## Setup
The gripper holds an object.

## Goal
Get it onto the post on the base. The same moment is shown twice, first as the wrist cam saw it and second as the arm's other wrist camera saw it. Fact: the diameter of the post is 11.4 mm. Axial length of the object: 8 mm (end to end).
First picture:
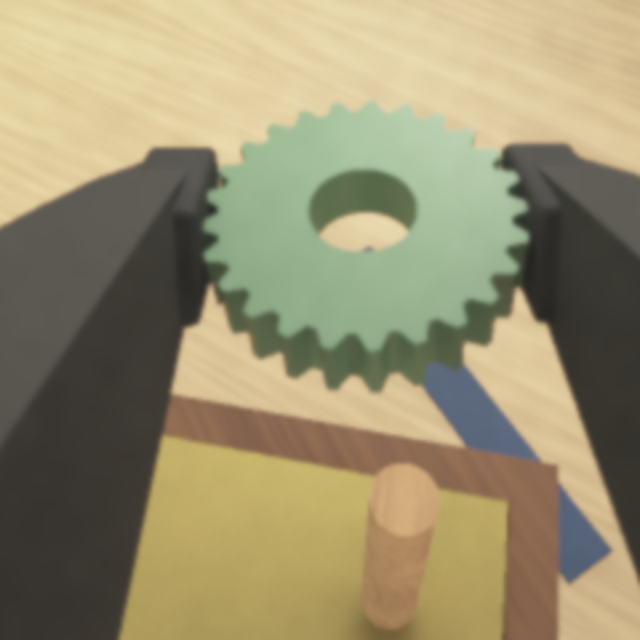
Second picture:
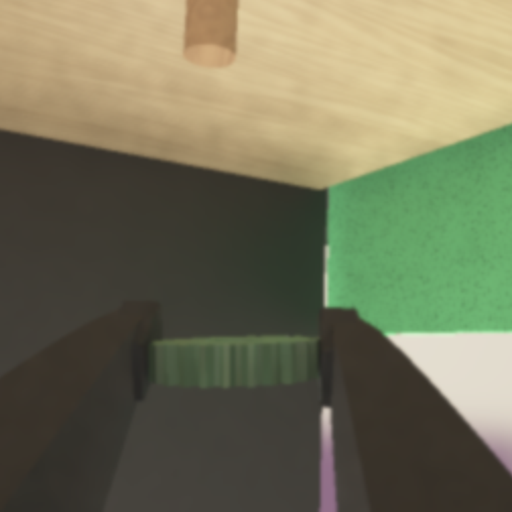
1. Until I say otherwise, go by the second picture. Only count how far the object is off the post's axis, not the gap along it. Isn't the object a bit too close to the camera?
No
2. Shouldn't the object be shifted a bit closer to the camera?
Yes
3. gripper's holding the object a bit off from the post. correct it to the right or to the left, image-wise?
to the left
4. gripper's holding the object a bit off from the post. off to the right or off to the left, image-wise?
to the right
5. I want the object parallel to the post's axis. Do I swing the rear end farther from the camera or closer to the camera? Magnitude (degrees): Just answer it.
3.7 degrees closer
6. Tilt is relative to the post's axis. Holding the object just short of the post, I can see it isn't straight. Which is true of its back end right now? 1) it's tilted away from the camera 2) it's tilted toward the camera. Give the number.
1
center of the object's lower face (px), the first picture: x=364, y=252
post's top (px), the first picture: x=404, y=498
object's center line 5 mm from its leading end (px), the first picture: x=363, y=224
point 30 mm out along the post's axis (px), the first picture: x=417, y=416
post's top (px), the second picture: x=209, y=56
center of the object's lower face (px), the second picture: x=235, y=340
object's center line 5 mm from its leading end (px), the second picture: x=235, y=364
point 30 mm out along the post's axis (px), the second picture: x=202, y=192
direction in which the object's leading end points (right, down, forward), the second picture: [-0.02, -1.00, 0.08]
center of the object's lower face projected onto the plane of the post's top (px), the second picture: x=246, y=69
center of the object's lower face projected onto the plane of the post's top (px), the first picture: x=355, y=463
